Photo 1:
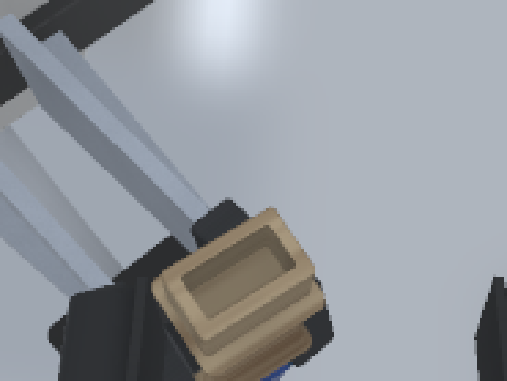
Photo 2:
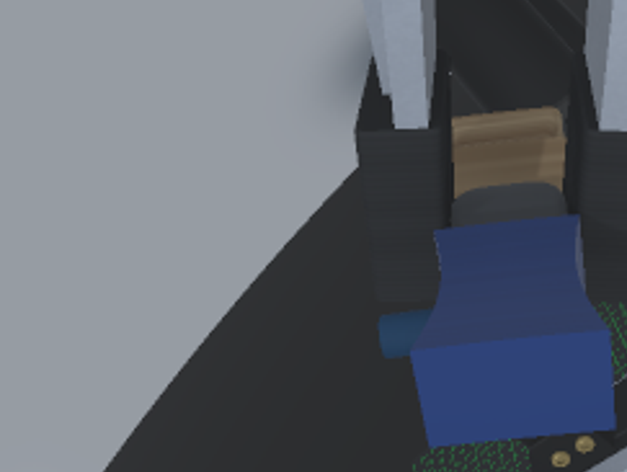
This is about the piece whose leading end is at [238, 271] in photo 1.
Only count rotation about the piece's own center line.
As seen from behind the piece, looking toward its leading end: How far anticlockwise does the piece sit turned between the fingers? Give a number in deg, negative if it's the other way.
+7
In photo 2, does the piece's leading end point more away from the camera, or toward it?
Away
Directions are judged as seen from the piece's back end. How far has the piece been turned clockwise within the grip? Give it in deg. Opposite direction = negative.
-7
